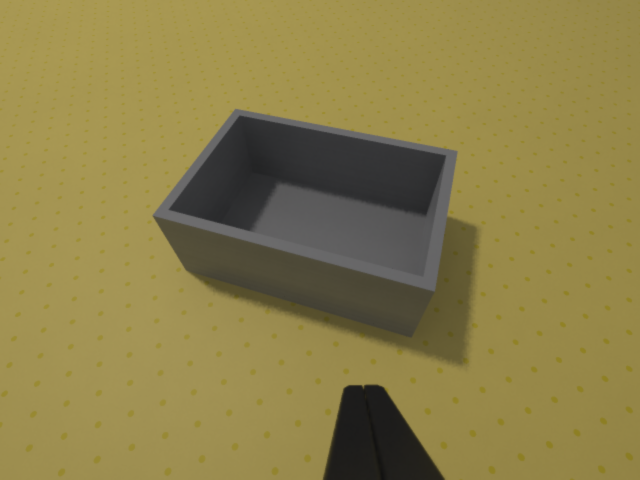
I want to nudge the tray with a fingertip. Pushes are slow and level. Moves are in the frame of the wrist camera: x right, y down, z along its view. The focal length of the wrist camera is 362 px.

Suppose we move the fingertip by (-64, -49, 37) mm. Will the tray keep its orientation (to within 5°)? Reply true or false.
false

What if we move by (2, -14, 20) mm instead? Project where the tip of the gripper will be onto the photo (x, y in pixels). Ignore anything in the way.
(361, 323)
